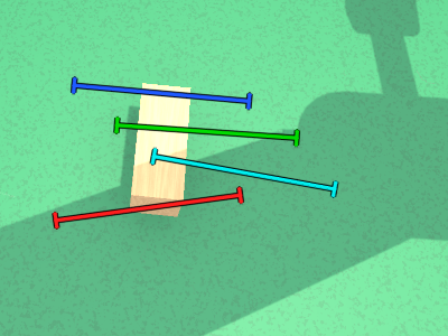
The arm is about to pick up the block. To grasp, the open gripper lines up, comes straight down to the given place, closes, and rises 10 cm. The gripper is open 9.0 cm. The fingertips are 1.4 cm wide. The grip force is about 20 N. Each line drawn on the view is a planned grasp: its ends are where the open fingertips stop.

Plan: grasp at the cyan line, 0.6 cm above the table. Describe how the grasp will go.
A finger hits the block on the way in.
